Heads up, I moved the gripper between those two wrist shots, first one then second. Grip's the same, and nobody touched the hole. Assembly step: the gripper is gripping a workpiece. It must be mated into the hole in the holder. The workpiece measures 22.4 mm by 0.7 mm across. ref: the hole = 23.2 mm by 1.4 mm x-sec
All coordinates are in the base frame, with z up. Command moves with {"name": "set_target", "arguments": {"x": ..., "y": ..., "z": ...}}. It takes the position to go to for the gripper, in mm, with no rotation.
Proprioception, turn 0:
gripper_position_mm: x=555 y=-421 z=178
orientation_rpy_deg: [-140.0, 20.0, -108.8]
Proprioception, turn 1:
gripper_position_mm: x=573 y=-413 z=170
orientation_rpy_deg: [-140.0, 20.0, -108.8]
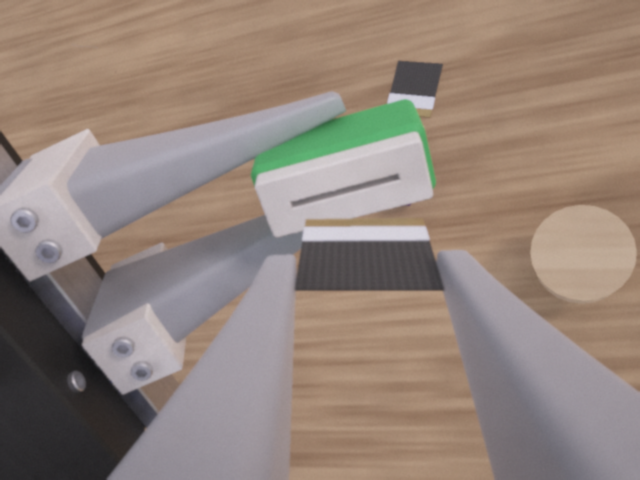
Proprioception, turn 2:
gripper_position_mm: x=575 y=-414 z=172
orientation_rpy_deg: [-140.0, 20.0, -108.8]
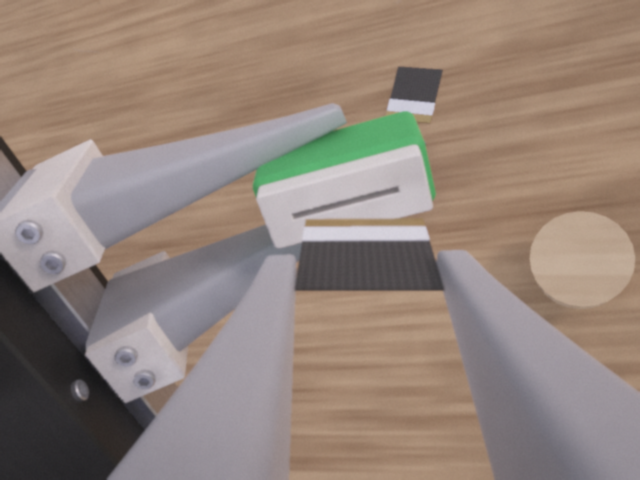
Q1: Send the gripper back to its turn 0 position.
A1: {"name": "set_target", "arguments": {"x": 555, "y": -421, "z": 178}}
